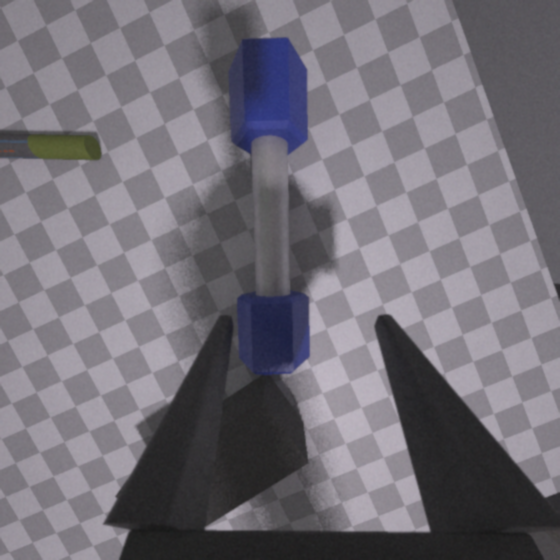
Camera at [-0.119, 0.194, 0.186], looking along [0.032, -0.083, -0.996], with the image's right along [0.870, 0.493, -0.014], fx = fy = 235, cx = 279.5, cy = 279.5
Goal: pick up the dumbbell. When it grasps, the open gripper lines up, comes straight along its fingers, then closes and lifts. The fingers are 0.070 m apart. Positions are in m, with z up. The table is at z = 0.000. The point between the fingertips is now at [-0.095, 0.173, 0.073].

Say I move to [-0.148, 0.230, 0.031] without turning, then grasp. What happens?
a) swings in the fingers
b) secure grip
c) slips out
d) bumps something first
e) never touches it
c

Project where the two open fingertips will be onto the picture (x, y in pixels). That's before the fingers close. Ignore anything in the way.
[216, 188] and [325, 187]

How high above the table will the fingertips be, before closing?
0.031 m

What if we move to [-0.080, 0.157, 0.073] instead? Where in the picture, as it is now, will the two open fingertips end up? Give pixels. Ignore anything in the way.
[244, 362] and [385, 361]

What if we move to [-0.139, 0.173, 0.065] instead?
[161, 276] and [296, 275]

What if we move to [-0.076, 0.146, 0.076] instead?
[239, 387] and [382, 387]

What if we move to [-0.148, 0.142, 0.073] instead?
[109, 323] and [250, 322]

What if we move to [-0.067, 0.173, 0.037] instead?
[282, 327] and [390, 327]

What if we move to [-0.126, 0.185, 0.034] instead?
[213, 266] and [321, 265]

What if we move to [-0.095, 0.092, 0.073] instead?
[158, 454] and [292, 454]
